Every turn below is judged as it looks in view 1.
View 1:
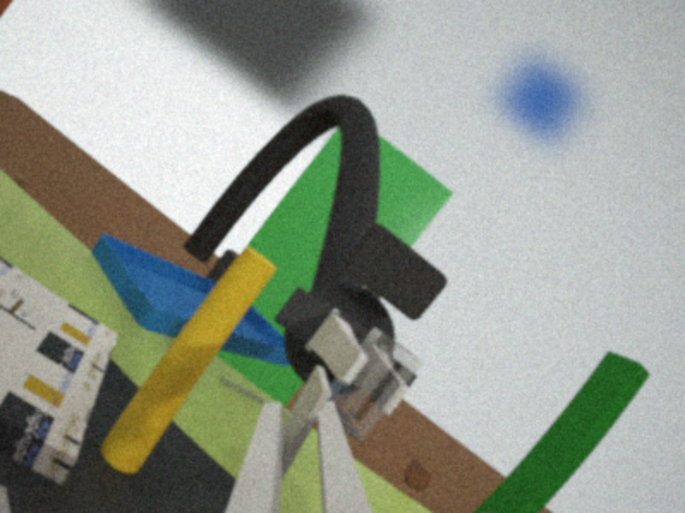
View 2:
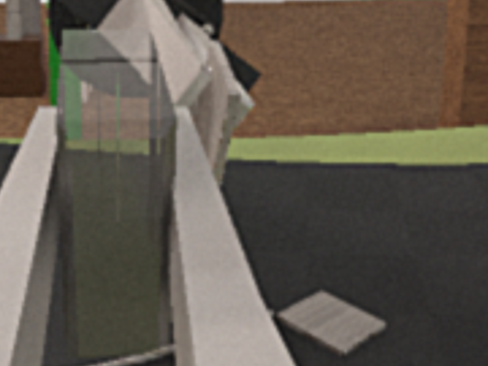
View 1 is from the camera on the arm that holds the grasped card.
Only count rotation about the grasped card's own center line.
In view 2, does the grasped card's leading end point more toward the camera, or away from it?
toward

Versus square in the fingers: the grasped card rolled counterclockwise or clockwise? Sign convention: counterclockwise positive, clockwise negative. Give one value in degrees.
-30

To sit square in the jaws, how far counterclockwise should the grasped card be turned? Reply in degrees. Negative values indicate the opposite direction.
+30
